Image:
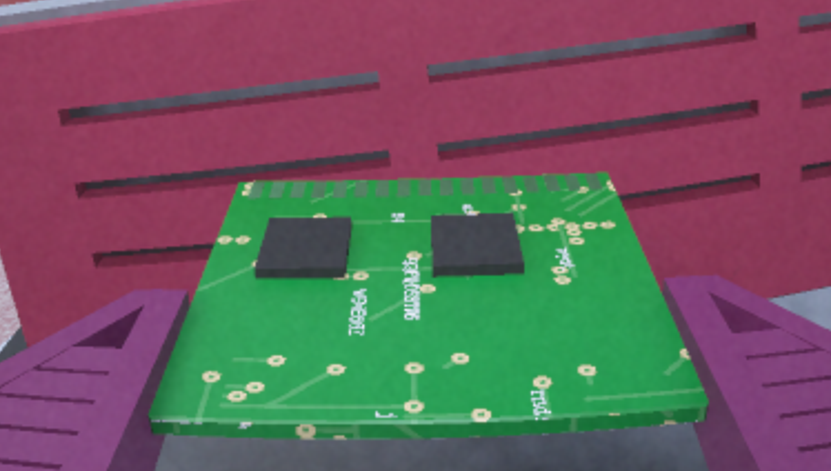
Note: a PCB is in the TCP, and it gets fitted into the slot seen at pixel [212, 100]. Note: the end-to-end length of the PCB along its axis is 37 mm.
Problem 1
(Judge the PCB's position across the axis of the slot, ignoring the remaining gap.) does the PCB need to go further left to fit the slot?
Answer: yes
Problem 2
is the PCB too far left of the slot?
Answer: no
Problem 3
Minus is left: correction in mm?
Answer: -23.0 mm
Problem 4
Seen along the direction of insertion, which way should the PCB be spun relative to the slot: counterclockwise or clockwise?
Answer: It should be spun counterclockwise.
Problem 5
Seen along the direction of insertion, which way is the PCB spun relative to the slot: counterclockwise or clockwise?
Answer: It's spun clockwise.
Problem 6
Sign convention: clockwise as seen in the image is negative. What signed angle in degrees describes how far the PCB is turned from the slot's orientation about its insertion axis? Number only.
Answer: -6
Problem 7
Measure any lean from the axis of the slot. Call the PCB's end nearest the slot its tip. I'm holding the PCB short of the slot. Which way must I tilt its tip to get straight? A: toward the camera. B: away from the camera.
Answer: B
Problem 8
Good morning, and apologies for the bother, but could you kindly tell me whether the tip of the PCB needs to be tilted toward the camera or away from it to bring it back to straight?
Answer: Away
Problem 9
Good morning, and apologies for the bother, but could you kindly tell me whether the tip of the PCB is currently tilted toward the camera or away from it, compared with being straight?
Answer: Toward
